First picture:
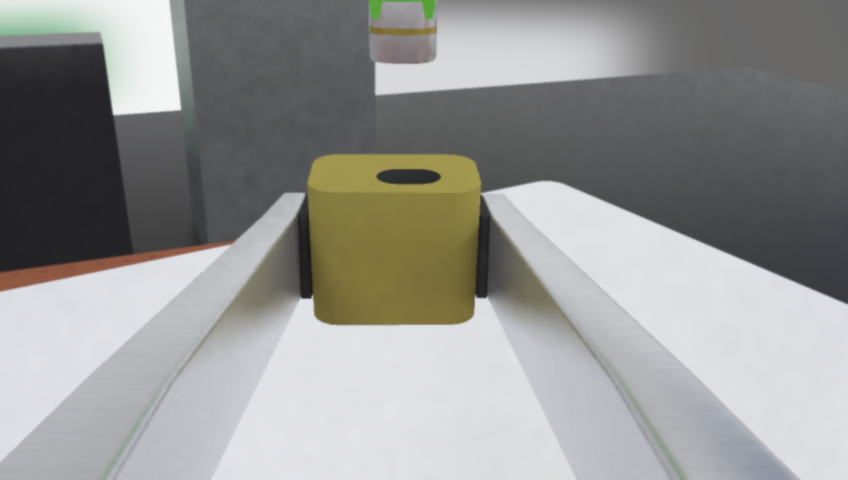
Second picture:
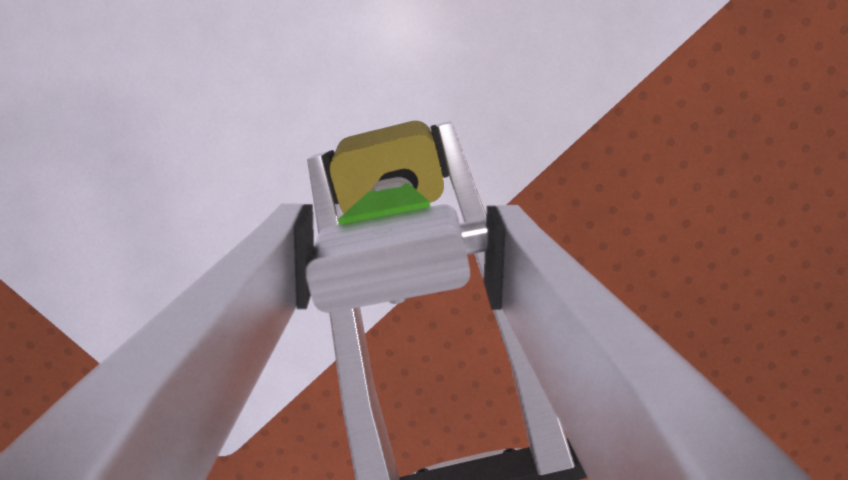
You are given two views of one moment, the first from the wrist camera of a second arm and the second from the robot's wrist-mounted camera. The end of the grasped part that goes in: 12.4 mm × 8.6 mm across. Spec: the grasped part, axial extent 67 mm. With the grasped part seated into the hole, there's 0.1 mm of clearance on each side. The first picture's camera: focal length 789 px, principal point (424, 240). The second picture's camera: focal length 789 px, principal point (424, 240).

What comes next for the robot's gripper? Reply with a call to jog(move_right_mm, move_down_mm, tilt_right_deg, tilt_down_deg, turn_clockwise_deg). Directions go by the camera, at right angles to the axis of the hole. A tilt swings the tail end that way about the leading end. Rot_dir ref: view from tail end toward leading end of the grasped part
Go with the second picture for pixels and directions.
jog(1.8, 2.6, 1, 0, -3)
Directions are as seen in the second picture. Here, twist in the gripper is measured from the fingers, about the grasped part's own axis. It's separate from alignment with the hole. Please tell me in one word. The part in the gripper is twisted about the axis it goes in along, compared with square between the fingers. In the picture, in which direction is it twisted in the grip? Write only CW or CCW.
CCW
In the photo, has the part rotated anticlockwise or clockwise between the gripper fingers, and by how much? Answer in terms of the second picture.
It has rotated 12° anticlockwise between the fingers.
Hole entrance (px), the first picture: (408, 176)
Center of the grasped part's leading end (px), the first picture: (403, 59)
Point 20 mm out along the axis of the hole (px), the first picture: (409, 74)
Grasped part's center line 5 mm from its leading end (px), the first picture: (403, 31)
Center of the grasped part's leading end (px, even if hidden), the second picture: (392, 193)
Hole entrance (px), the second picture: (398, 184)
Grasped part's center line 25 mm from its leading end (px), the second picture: (390, 217)
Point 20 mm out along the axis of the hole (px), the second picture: (398, 200)
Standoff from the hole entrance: 22.2 mm
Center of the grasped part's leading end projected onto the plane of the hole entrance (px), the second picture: (392, 175)
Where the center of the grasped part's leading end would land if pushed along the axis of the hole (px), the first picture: (402, 171)
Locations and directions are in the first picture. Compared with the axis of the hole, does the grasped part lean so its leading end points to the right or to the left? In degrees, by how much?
1° right
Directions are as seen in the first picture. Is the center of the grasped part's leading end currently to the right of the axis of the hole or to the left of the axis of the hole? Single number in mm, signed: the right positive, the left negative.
-1.2
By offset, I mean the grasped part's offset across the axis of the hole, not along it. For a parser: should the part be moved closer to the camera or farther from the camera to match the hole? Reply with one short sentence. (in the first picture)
It should be moved closer to the camera.
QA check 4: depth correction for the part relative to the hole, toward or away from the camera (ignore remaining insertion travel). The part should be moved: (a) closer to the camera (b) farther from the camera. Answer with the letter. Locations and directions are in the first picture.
a
